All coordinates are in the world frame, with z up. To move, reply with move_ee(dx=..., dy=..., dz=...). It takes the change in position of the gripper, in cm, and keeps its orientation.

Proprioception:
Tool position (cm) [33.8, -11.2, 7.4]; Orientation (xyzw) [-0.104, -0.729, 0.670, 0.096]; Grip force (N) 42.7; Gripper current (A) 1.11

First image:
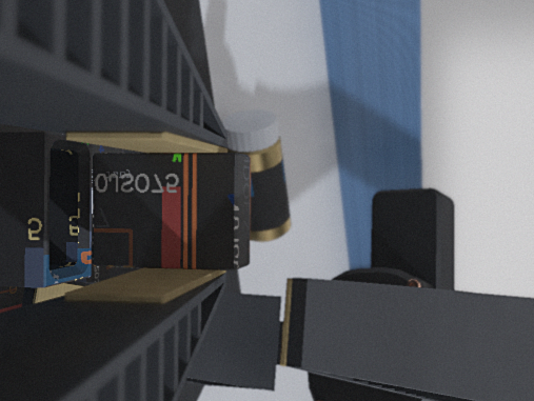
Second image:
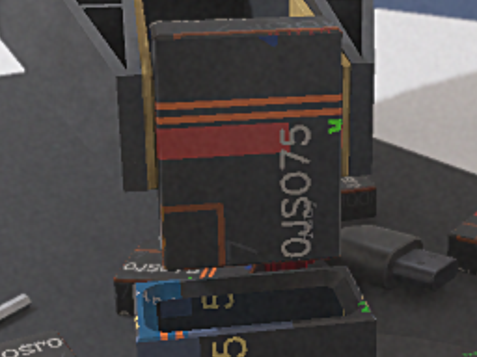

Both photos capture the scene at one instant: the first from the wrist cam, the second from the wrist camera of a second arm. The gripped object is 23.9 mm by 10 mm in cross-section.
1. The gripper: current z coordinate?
7.4
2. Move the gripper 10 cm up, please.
move_ee(dx=0.0, dy=0.0, dz=10.0)
